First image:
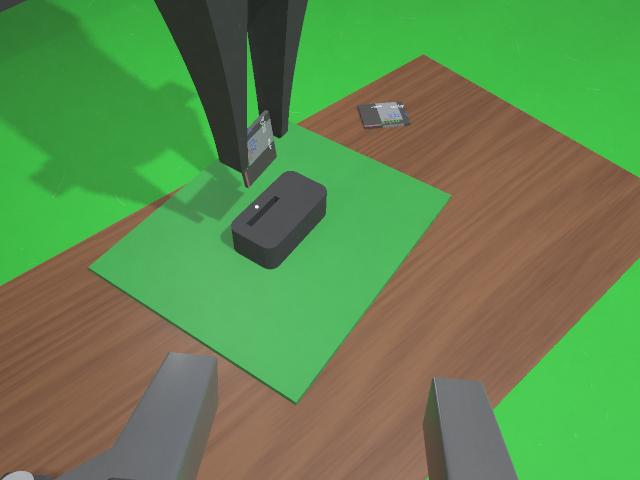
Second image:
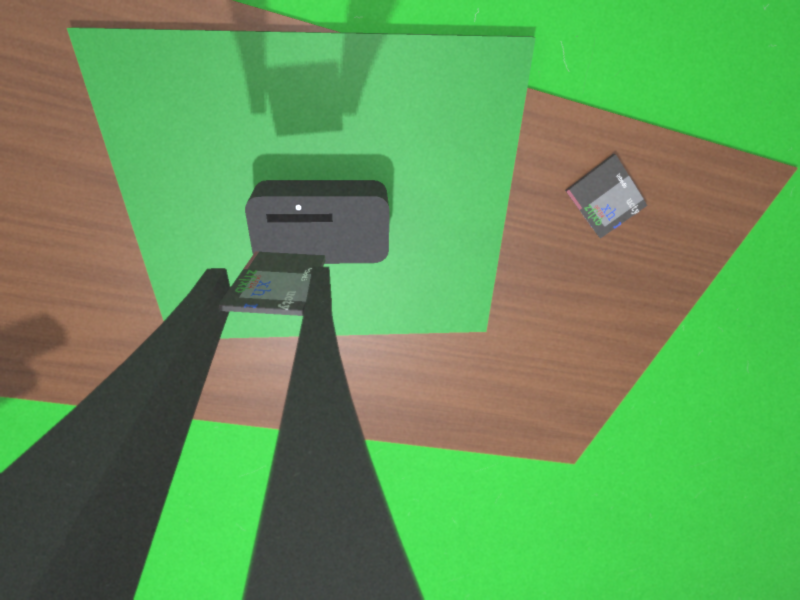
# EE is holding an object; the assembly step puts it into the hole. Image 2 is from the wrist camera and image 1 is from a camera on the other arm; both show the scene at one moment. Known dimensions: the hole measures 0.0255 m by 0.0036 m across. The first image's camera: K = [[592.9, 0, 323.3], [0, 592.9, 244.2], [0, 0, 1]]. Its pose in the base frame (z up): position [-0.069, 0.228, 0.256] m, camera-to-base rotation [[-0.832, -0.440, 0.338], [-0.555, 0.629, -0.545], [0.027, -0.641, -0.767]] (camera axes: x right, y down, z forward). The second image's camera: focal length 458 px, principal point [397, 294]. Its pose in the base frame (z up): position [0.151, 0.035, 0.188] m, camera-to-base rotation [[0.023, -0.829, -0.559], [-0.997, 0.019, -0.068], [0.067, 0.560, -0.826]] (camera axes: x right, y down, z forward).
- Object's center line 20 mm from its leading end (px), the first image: [255, 144]
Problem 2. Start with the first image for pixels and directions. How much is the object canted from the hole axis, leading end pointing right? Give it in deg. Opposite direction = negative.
5
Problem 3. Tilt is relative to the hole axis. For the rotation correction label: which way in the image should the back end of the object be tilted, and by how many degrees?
Right, 5°
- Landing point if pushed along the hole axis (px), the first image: [264, 211]
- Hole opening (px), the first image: [263, 210]
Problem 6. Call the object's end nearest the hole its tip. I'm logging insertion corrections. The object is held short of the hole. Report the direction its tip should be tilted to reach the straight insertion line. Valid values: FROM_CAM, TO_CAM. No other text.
TO_CAM
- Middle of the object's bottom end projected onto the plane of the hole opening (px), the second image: [299, 219]
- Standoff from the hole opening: 29.0 mm
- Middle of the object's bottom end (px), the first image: [261, 171]
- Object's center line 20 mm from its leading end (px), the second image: [273, 287]
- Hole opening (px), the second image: [299, 218]
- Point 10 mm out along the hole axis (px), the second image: [296, 229]
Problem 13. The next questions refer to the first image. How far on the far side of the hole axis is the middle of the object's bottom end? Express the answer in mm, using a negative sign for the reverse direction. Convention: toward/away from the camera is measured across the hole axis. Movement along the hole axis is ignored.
-0.4
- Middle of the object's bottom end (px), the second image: [290, 255]
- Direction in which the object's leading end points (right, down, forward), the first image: [0.05, 0.55, 0.83]
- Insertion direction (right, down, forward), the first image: [-0.03, 0.64, 0.77]
